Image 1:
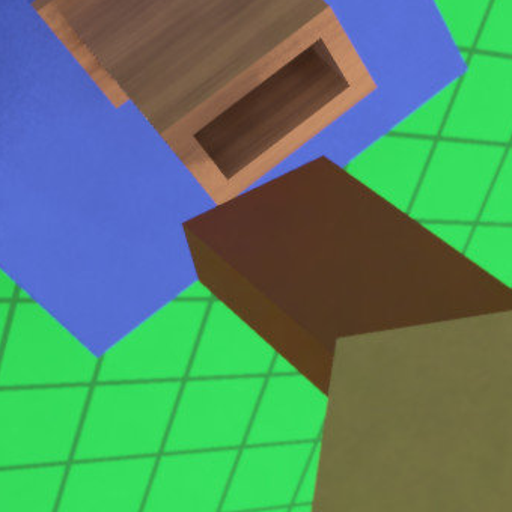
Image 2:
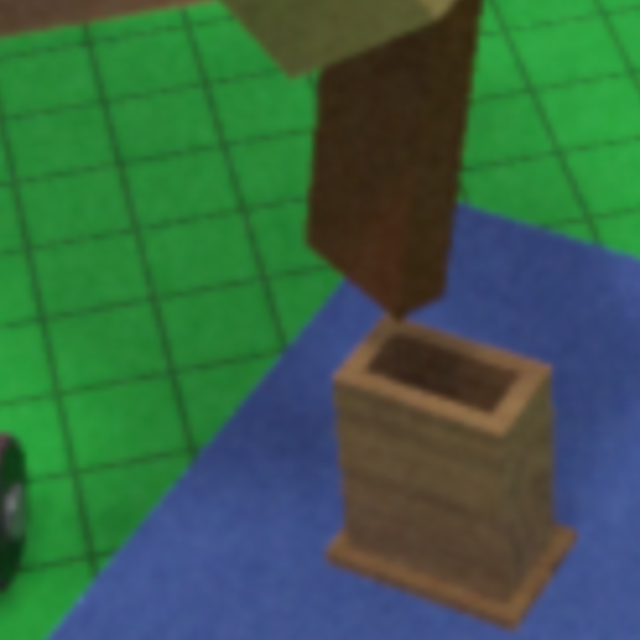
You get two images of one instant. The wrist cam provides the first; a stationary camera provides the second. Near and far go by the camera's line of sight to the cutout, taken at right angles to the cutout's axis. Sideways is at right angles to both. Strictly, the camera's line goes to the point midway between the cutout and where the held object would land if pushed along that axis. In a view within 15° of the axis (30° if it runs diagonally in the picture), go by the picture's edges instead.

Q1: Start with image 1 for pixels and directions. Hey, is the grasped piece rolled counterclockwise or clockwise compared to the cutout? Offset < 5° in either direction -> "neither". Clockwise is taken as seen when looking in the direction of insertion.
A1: Clockwise
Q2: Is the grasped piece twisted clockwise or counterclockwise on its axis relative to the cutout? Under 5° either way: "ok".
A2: Clockwise
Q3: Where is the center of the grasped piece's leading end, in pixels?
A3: x=261, y=217
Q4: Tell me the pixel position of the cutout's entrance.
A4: x=273, y=109
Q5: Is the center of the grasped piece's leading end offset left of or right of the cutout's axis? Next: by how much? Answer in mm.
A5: Left, 8.5 mm
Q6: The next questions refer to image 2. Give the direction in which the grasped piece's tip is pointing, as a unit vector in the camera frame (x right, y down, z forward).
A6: [-0.08, 0.75, 0.66]
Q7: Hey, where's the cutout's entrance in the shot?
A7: x=441, y=372
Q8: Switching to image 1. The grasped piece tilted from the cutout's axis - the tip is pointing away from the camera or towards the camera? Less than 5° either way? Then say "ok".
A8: ok
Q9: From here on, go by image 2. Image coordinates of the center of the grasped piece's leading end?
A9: x=373, y=270
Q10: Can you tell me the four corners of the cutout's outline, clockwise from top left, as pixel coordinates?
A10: x=393, y=331, x=522, y=373, x=491, y=415, x=361, y=371
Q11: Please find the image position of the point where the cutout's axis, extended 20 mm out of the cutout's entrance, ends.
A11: x=435, y=241
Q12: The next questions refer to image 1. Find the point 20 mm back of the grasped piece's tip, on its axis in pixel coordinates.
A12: x=371, y=305
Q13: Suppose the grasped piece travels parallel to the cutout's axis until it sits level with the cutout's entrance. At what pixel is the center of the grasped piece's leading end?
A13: x=209, y=156
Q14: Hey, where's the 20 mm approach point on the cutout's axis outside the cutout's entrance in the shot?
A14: x=364, y=206
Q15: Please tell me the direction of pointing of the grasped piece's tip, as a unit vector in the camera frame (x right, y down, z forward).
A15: [-0.64, -0.47, 0.61]
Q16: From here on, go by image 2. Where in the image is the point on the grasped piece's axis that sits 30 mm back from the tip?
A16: x=396, y=63
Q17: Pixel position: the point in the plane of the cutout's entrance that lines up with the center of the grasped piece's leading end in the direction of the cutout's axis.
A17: x=379, y=349
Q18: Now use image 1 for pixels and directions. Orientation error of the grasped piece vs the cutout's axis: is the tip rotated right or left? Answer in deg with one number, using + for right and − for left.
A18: -7
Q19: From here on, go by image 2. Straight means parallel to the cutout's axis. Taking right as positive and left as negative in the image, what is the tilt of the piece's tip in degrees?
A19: -8°
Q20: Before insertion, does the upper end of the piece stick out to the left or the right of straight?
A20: right
